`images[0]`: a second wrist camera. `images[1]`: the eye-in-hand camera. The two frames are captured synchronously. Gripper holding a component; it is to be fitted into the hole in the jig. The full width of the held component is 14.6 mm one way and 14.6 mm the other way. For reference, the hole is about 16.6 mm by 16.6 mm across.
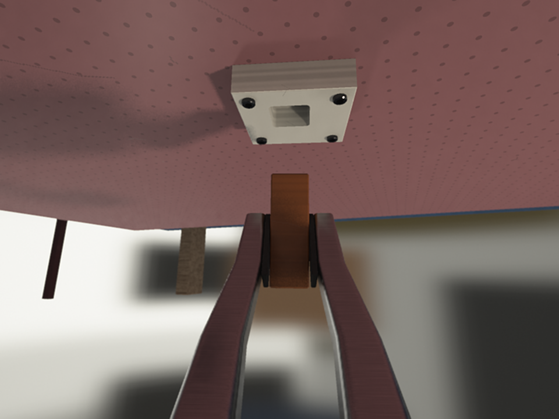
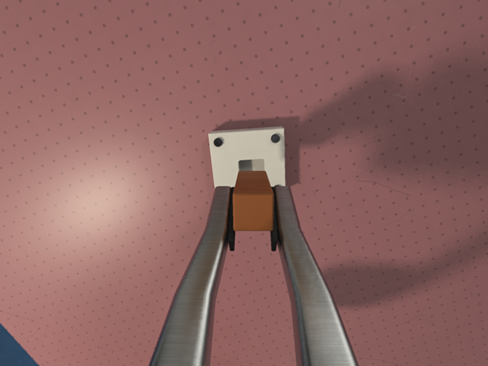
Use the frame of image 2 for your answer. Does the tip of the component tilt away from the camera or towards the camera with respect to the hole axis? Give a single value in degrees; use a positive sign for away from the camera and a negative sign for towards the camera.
+5.5

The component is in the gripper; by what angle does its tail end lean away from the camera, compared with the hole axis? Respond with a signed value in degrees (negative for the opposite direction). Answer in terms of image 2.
-5.5

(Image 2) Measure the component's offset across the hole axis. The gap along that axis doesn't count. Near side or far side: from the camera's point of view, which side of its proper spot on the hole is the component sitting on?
Near side

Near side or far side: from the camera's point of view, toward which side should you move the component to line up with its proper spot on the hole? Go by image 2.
Far side

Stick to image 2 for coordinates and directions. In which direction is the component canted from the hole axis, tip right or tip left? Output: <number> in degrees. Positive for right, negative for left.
-0.3
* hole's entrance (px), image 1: (290, 116)
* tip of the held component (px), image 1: (289, 177)
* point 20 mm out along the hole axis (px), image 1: (289, 161)
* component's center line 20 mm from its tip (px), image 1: (289, 226)
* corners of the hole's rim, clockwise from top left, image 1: (267, 106), (310, 104), (309, 125), (272, 127)
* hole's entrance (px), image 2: (252, 172)
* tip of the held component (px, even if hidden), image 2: (252, 184)
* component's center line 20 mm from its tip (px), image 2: (252, 194)
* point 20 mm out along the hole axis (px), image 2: (252, 182)
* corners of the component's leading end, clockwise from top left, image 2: (239, 171), (264, 171), (264, 196), (239, 196)
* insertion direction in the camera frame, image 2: [0.02, -0.32, 0.95]
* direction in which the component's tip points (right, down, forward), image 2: [0.02, -0.22, 0.97]
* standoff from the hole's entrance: 0.0264 m
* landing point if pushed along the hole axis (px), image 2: (252, 170)
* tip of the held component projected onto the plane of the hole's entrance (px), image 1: (290, 118)
